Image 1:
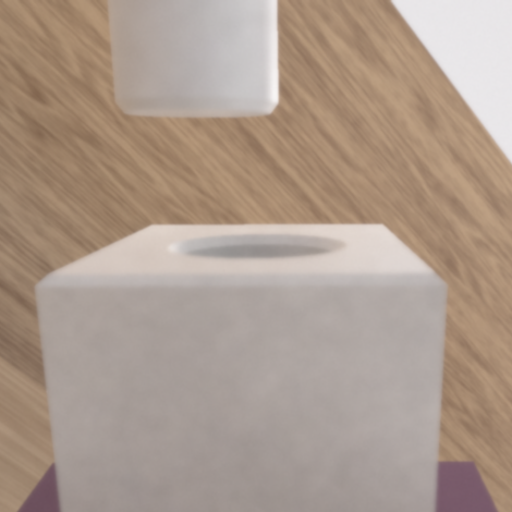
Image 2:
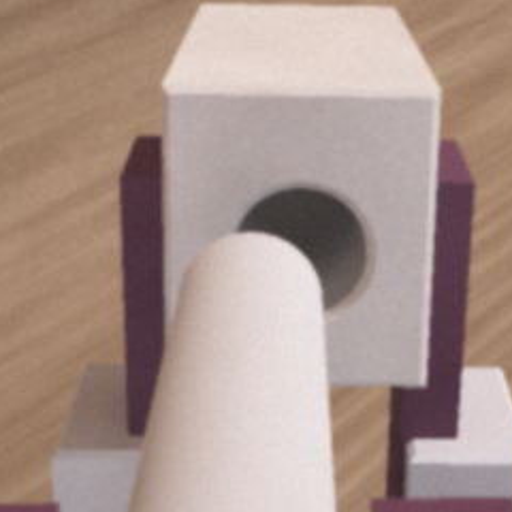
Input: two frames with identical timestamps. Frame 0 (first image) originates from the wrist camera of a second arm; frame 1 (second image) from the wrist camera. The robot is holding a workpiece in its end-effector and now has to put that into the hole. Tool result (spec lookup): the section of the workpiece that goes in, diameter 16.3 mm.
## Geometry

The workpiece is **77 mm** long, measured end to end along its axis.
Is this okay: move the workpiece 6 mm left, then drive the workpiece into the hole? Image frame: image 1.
No. That move goes the wrong way. Move the workpiece 6 mm right. Then slide it straight in.
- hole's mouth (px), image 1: [258, 244]
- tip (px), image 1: [198, 113]
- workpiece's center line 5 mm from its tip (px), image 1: [196, 61]
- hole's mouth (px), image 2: [300, 255]
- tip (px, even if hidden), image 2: [250, 297]
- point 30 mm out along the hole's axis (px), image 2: [302, 350]
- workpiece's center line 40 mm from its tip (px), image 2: [236, 466]
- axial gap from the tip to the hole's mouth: 14 mm
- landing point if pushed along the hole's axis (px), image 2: [253, 258]
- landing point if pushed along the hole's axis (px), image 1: [204, 245]
